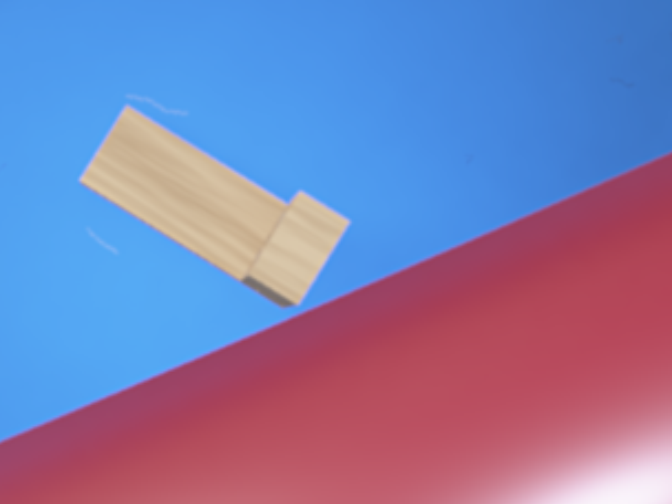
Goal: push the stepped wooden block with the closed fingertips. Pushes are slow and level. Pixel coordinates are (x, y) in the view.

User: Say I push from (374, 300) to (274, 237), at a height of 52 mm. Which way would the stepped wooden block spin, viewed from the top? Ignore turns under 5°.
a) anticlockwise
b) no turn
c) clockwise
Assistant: b

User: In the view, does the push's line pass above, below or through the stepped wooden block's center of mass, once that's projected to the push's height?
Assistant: Through it

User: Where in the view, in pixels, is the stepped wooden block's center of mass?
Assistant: (242, 226)

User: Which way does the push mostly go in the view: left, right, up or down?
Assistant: left
